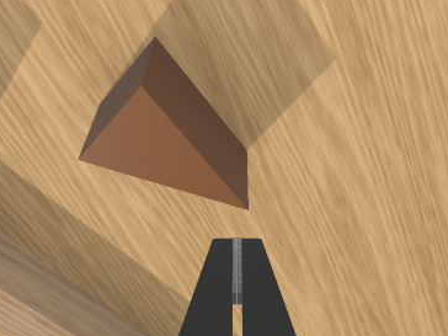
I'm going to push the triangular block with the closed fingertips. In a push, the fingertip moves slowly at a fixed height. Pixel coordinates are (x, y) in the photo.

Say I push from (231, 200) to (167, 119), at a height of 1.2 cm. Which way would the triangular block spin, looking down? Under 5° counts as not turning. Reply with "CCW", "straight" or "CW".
CCW
